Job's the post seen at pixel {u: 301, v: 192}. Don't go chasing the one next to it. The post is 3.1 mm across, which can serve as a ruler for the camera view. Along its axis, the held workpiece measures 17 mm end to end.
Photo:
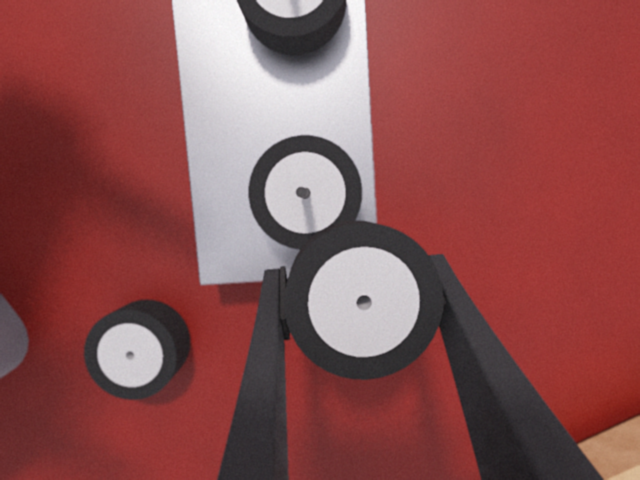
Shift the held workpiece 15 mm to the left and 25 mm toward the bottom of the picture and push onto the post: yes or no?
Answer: No. That move goes the wrong way. Tilt the held workpiece's rear end 2° to the left, pivoting on its leading end. Move the held workpiece 15 mm to the left and 25 mm toward the top of the picture. Then push it straight on.
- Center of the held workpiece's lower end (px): [355, 287]
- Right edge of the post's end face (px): [306, 192]
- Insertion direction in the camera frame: [0.02, -0.10, 0.99]

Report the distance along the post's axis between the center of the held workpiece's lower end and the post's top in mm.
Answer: Unclear from nearly end-on: about 0 to 9 mm. A side view would help.
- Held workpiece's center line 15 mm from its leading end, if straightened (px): [360, 301]
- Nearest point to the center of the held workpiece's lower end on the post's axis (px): [300, 192]
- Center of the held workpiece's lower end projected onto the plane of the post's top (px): [355, 286]
